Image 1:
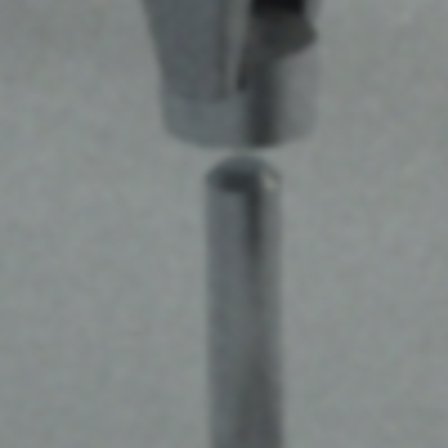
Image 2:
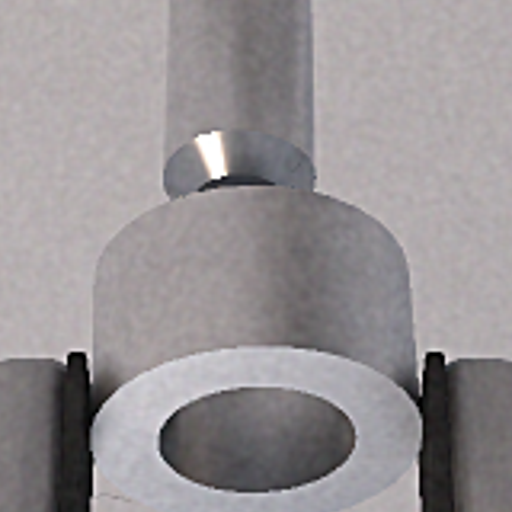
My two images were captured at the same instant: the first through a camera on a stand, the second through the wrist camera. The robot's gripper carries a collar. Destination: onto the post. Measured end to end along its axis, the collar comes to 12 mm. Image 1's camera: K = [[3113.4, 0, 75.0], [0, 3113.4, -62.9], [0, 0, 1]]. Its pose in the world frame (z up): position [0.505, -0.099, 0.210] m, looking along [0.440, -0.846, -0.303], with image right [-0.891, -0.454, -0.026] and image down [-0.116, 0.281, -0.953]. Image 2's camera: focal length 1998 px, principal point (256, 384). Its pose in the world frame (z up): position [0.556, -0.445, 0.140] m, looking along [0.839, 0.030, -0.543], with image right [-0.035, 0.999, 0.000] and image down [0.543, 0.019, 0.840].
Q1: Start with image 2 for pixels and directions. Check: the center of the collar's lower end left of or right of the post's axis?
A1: right

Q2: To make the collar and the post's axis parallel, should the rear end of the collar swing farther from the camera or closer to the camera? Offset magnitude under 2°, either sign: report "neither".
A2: neither

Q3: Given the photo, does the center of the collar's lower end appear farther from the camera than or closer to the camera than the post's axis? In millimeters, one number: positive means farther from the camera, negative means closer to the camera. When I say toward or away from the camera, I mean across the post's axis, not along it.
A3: 0.2

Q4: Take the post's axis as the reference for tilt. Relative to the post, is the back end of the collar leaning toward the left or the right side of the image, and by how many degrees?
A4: Toward the right side, 2 degrees

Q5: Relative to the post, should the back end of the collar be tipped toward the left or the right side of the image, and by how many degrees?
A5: Toward the left side, 2 degrees
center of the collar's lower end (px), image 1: (238, 120)
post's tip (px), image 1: (243, 163)
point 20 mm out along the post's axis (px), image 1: (241, 18)
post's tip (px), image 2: (239, 203)
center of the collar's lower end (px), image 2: (251, 282)
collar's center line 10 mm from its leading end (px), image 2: (255, 413)
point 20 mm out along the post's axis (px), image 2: (237, 466)
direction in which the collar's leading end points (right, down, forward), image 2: [-0.03, -0.83, 0.56]
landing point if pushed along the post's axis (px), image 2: (251, 205)
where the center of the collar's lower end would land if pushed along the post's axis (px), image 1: (239, 165)

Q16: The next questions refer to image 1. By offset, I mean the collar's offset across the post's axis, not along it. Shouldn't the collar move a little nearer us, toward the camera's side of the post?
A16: No

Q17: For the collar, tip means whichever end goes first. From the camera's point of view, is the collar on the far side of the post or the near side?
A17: The near side
